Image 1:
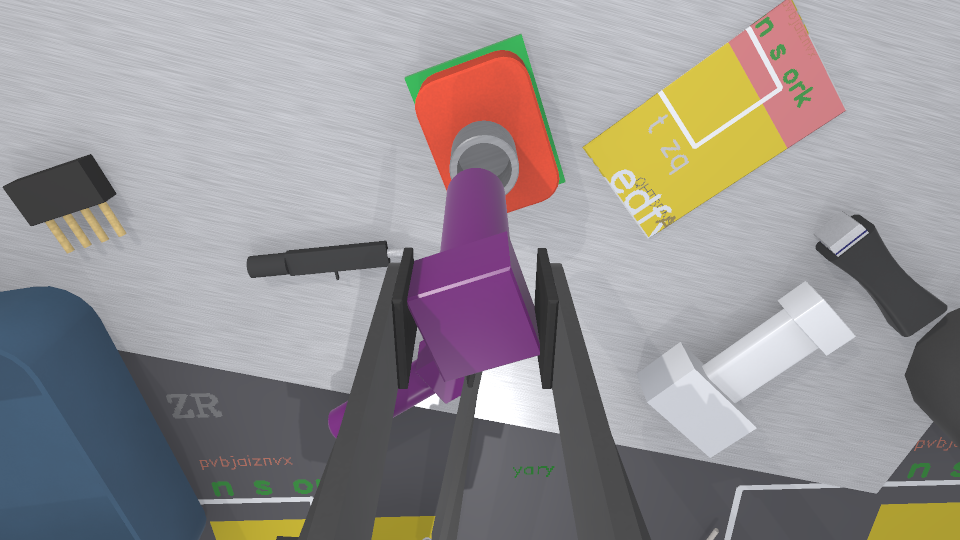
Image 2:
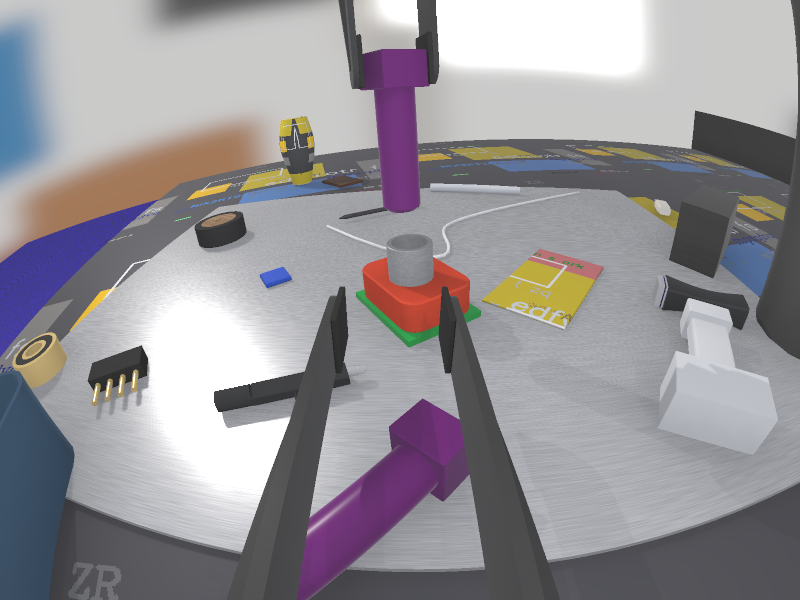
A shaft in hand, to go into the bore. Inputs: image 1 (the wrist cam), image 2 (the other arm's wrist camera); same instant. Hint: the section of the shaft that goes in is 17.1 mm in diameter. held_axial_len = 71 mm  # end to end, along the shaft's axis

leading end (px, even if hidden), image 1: (475, 193)
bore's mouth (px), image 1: (484, 169)
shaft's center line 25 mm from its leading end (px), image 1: (475, 229)
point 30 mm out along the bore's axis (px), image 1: (485, 204)
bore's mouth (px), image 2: (409, 242)
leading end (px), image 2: (402, 208)
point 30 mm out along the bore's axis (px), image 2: (405, 181)
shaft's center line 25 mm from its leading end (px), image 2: (398, 154)
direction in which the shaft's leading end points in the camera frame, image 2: [0.06, 0.84, 0.54]
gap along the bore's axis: 18 mm
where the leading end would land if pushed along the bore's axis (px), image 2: (404, 243)
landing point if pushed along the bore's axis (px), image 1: (475, 173)
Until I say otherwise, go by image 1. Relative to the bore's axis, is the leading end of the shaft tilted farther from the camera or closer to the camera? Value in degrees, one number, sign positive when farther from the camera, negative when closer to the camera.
-1.1
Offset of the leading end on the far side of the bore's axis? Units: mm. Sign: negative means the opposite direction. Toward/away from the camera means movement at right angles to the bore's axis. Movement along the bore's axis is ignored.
1
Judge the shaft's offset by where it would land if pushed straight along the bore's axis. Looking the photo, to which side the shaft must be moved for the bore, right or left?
Right
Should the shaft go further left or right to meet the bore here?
right
